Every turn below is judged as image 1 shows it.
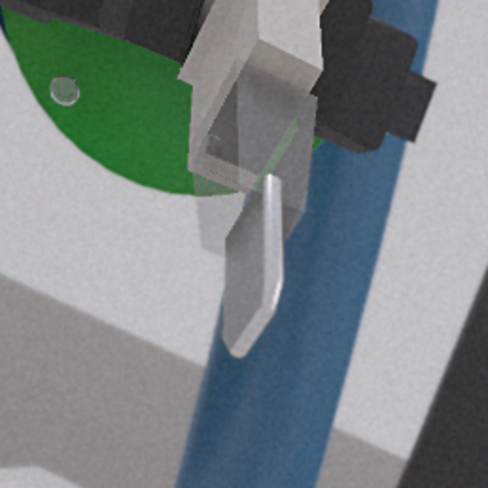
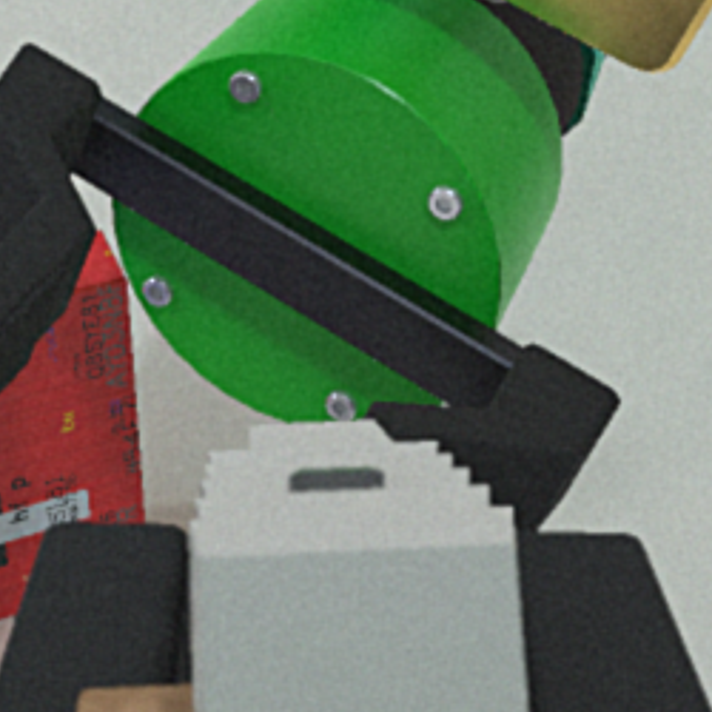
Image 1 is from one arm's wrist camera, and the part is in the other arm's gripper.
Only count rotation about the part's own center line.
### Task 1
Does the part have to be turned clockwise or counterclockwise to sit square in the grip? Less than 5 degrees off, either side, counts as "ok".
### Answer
ok

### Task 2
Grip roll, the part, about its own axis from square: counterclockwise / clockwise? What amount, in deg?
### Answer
Clockwise, 3.3 degrees
